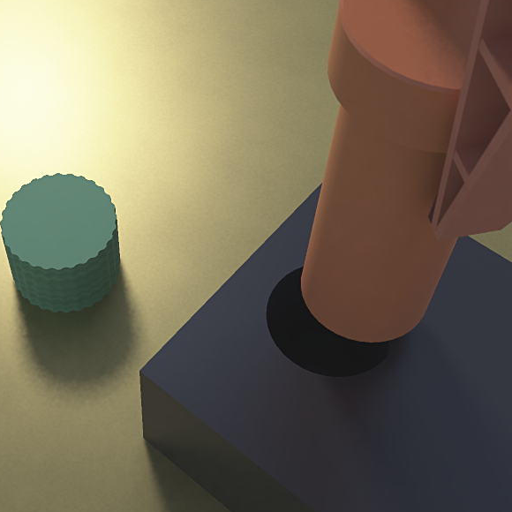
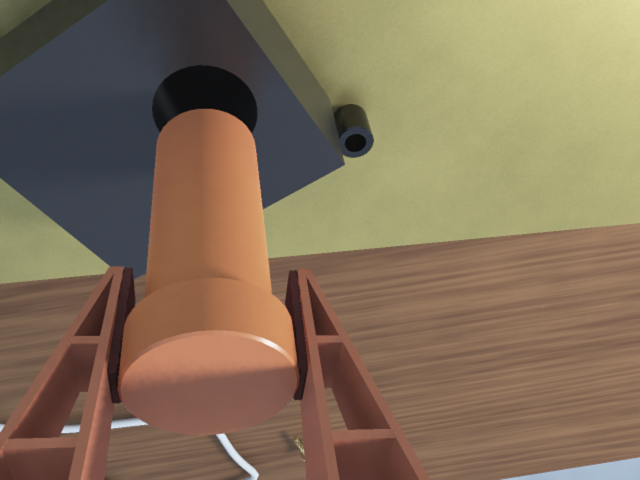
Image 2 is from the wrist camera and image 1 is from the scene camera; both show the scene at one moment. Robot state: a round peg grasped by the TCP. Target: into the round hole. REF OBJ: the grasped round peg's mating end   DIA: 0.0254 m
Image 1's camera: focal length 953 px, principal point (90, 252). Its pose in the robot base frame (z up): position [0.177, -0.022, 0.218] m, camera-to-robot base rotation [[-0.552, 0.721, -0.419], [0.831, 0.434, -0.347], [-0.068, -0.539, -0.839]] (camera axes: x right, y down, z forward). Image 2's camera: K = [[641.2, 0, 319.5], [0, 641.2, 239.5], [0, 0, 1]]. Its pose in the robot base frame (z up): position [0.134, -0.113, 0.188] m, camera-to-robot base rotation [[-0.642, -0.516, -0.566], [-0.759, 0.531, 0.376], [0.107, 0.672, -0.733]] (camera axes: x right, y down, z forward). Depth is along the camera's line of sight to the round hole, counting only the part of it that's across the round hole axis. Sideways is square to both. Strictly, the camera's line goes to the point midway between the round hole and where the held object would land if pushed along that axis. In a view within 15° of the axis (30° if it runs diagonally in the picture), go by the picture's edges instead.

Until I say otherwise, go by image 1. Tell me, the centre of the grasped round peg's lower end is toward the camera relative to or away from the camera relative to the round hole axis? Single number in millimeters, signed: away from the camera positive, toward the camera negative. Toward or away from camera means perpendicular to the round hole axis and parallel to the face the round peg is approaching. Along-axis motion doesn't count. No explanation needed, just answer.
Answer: 3.3

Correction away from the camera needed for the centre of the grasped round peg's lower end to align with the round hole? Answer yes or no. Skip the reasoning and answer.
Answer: no

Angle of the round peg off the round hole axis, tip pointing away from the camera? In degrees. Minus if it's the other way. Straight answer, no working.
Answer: -2

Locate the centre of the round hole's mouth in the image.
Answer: (331, 317)

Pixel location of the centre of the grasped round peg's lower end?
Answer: (362, 293)

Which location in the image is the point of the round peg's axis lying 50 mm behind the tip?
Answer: (415, 129)

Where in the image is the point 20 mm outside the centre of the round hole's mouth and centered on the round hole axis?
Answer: (346, 268)

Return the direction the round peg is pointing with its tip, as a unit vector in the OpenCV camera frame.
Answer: [0.06, 0.57, 0.82]

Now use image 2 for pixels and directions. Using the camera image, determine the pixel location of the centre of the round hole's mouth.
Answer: (205, 113)

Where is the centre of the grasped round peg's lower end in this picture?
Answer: (206, 146)

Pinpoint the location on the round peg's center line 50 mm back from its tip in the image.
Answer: (209, 286)

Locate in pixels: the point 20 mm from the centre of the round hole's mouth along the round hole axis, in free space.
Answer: (203, 156)

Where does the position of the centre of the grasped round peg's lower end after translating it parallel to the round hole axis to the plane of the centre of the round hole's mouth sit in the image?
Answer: (207, 130)

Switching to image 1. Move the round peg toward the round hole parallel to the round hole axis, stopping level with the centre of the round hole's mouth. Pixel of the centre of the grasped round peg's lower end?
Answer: (356, 311)

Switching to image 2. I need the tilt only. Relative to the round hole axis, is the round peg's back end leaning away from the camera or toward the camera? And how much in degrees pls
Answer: away, 1°

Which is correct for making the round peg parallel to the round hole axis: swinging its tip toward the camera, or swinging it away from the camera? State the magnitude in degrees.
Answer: away, 1°

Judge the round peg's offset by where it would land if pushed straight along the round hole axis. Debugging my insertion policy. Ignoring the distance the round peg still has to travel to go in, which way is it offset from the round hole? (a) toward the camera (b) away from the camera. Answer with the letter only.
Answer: b

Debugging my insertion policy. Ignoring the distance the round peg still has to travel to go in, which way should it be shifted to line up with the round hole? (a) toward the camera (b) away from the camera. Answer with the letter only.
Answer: a
